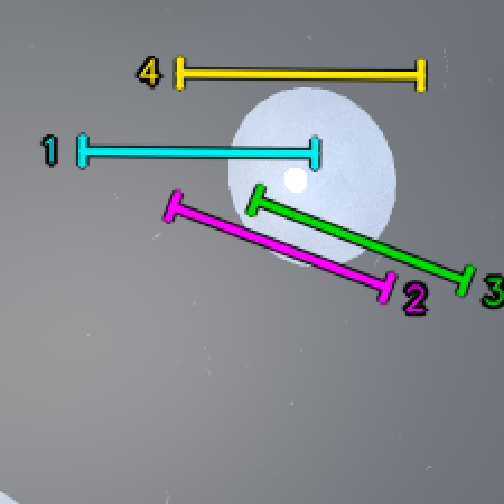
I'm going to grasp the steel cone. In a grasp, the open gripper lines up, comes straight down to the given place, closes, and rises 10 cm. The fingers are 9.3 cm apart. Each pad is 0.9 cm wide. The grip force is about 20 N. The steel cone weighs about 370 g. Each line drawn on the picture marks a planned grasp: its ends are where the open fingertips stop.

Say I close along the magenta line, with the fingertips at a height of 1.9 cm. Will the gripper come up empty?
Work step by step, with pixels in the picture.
Open fingertips: (173, 206) and (387, 287)
Way in: clear.
Between the pads: nothing. They close 0.8 cm short of it.
Answer: Yes
